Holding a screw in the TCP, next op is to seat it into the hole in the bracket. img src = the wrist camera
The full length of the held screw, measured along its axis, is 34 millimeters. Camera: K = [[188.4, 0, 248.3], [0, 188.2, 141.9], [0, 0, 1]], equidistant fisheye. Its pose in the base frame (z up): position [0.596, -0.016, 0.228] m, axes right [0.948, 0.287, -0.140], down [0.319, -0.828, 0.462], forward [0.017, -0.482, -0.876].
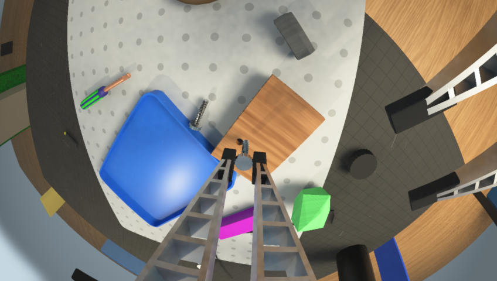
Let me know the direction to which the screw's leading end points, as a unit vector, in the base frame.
[-0.10, -0.02, -0.99]
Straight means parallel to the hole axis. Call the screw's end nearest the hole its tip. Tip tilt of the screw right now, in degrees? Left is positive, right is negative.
+5.7°
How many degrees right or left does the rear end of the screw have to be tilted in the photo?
5.7° left.
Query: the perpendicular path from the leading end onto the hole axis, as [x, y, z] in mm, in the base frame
[-6.0, -6.0, 0.0]
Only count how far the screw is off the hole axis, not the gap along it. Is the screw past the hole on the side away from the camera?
No
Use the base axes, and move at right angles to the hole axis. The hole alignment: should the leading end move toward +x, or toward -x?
-x
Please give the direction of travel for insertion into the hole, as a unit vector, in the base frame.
[0.00, 0.00, -1.00]
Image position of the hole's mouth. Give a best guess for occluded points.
(239, 141)
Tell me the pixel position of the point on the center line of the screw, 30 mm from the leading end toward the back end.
(243, 160)
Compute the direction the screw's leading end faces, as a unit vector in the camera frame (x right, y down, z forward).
[0.04, -0.48, 0.88]
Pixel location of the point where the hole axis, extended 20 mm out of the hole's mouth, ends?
(235, 152)
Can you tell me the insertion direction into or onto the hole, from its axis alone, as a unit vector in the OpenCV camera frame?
[0.14, -0.46, 0.88]
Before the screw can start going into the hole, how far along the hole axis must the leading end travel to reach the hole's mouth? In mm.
7.4 mm
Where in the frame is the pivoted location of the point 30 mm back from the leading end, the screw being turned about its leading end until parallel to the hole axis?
(240, 159)
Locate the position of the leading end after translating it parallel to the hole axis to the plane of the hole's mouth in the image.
(247, 138)
